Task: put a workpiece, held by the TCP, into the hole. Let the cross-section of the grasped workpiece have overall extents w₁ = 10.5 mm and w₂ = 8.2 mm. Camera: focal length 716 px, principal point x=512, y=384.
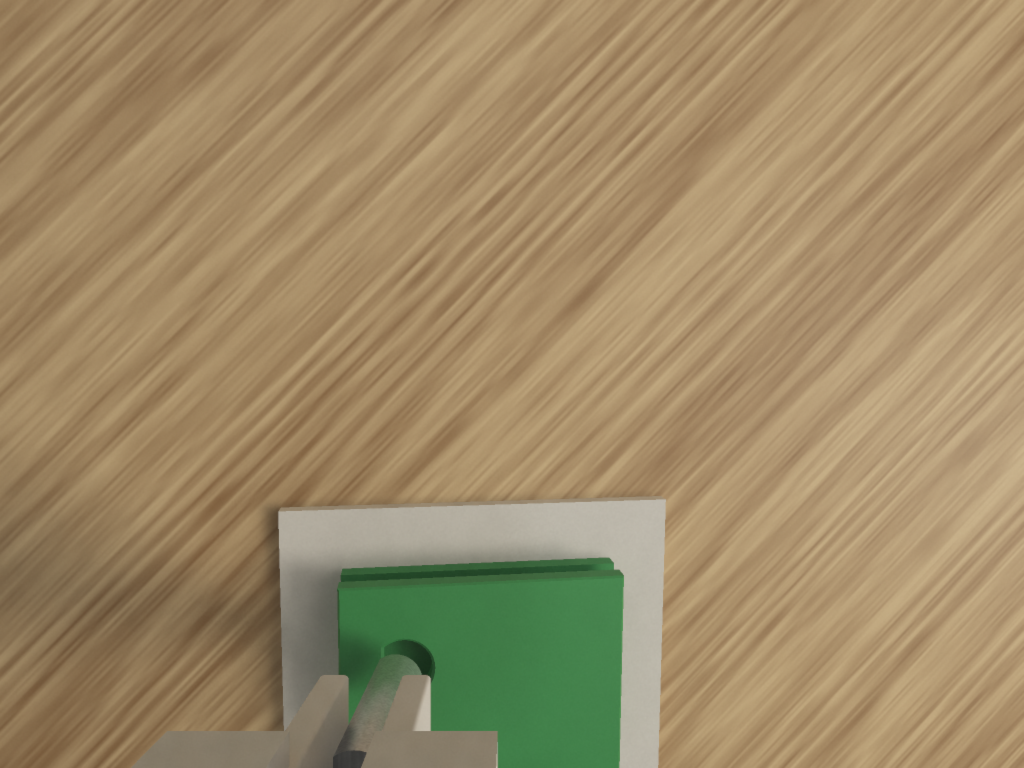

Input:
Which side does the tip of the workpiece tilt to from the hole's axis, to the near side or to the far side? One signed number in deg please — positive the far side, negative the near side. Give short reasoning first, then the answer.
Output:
Tip at x=395, y=681
10 mm back along its center line: x=386, y=704
If it were straight, that would be at x=394, y=709
The difference has a component of 4.9 px to the near side
At about 5.33 px/mm, that's 4.9 / 5.33 = 0.9 mm
Its back end leans asin(0.9 / 10) = 5° that way, so its tip points to the far side
=> 5
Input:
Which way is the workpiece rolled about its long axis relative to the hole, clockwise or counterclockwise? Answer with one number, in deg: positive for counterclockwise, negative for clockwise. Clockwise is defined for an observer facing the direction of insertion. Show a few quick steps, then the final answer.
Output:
Across its tip, its midline runs from x=374, y=681 to x=416, y=681
Matched to the hole, that would run from x=374, y=681 to x=416, y=681
So it's rolled about 0°
=> 0
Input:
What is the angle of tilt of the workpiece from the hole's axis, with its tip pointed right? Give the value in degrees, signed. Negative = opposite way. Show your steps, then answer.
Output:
Tip at x=395, y=681
10 mm back along its center line: x=386, y=704
If it were straight, that would be at x=394, y=709
The difference has a component of 8.2 px left
At about 5.67 px/mm, that's 8.2 / 5.67 = 1.4 mm
Its back end leans asin(1.4 / 10) = 8° that way, so its tip points right
=> 8
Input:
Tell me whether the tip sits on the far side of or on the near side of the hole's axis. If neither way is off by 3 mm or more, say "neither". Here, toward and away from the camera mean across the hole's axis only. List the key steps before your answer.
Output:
Tip at x=395, y=681, hole at x=402, y=669
Gap along the axis ≈ 6.8 mm
Pushed straight in, it lands at x=396, y=664
Its miss has a component of 5.5 px to the near side
Scale that way ≈ 4.74 px/mm
Offset = 5.5 / 4.74 = 1.2 mm
=> neither
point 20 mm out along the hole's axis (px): x=401, y=725
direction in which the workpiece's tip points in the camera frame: [0.00, 0.00, 1.00]
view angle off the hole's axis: 27°
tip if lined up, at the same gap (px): x=402, y=687
